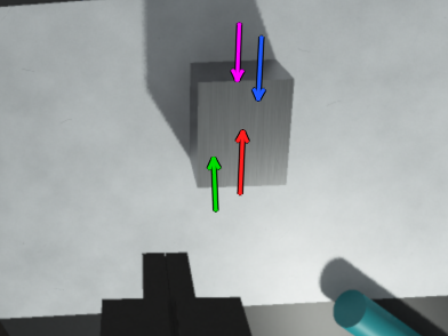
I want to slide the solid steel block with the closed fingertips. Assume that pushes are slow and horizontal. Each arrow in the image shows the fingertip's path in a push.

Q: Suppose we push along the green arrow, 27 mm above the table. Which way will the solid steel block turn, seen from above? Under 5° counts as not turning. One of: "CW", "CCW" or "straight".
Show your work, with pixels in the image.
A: The push goes from (215, 209) to (213, 158).
In the image, it goes mostly up.
The center of mass is at (237, 122). Projected to the push's height, it's at (239, 126).
The push's line passes left of the center of mass.
Pushing up, left of the center of mass, turns it clockwise.
Answer: CW
